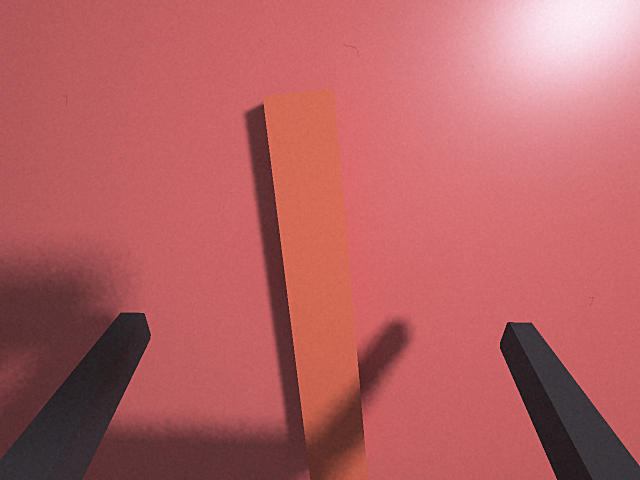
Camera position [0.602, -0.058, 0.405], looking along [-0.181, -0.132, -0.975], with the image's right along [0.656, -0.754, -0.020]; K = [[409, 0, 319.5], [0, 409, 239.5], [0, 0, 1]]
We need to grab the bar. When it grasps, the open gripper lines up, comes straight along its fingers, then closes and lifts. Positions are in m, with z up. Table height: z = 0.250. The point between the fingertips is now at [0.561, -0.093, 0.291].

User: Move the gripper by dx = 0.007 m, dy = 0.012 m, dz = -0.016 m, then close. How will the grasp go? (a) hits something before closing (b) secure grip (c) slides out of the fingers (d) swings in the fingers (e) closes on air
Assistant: e

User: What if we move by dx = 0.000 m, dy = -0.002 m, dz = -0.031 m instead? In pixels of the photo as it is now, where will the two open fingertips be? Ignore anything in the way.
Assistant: [187, 292] and [472, 299]
